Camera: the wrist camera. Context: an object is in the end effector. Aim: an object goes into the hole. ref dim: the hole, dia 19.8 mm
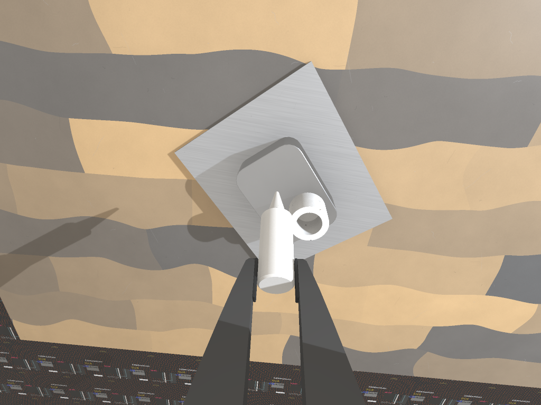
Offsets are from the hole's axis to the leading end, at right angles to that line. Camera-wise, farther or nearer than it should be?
Nearer

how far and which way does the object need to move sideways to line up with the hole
21 mm right

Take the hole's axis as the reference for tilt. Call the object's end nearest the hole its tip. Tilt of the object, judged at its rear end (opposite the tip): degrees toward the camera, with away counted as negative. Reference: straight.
-18°
